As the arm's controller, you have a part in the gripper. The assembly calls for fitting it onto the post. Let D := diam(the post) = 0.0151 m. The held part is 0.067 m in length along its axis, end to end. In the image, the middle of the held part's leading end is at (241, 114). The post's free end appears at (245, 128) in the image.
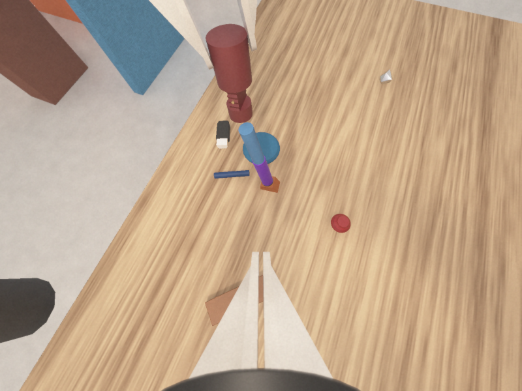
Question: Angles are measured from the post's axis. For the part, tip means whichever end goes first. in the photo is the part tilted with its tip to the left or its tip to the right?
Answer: left
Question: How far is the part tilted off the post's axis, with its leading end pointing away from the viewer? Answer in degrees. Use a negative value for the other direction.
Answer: -2
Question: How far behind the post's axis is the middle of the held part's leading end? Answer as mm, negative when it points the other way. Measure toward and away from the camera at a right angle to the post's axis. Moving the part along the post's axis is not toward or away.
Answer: 7.4
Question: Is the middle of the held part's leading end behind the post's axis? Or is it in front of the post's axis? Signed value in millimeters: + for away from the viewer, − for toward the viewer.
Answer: 7.4
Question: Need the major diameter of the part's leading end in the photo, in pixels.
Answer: 23 px
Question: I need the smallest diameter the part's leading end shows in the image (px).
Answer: 17 px
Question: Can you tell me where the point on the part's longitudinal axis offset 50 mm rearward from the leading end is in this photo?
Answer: (231, 60)
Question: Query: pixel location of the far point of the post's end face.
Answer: (243, 123)
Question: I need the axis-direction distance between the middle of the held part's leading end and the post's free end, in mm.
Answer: 11.6 mm
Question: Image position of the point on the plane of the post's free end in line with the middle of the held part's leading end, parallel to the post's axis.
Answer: (244, 122)
